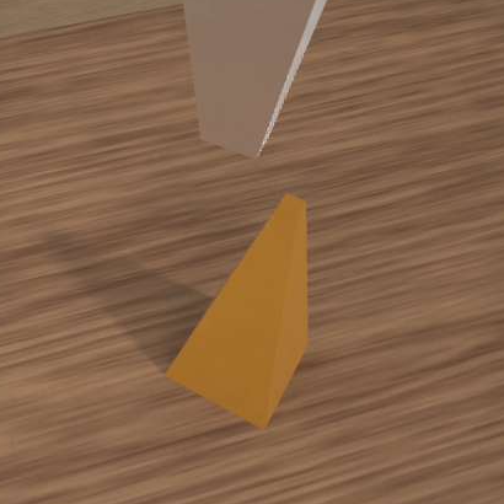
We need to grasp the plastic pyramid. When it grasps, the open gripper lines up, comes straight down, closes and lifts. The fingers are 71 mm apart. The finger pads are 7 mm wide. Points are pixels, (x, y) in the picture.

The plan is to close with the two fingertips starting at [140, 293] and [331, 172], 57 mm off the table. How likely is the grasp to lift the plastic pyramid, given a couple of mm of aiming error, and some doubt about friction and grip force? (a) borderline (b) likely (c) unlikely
c
